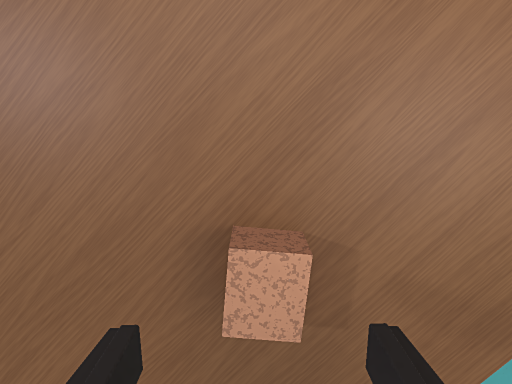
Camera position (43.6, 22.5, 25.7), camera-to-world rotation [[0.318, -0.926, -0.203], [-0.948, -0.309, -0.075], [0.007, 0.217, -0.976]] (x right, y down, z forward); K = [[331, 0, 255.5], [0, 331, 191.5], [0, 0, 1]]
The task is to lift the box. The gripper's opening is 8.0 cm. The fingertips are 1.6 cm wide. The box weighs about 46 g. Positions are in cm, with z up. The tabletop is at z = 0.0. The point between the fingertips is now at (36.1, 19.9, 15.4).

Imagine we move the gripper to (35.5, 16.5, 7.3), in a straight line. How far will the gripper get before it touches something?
All the way

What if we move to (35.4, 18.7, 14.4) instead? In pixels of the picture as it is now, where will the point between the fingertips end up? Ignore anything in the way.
(277, 353)

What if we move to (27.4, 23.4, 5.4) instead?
(166, 339)

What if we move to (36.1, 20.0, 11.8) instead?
(251, 294)
